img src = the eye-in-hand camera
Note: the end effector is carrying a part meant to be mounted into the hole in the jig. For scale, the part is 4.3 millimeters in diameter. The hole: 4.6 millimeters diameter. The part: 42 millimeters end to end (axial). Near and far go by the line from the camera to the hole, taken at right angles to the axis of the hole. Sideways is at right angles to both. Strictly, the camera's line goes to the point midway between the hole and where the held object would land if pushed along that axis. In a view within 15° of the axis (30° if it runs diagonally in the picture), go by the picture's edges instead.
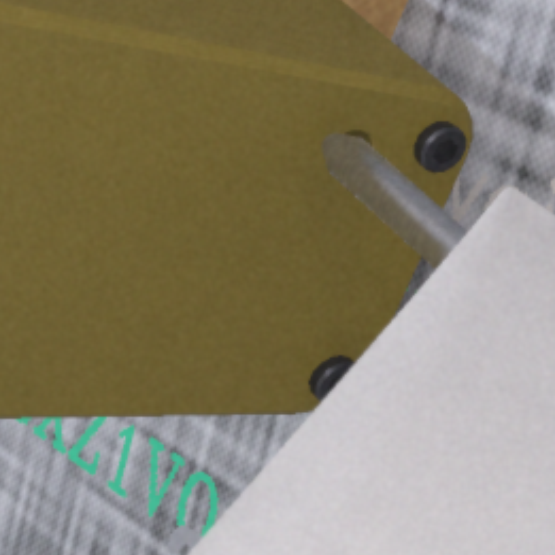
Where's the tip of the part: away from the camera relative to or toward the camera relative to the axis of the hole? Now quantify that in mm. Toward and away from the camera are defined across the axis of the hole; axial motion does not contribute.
toward, 3.8 mm
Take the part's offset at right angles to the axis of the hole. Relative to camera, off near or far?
Near
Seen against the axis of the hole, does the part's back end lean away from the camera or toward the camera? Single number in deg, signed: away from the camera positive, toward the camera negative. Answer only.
0.0
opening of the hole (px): (351, 152)
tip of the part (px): (332, 143)
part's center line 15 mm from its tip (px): (424, 225)
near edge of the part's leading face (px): (325, 137)
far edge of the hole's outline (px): (364, 164)
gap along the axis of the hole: 1.4 mm
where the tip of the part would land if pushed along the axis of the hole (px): (324, 136)
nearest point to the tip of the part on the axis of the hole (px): (359, 160)
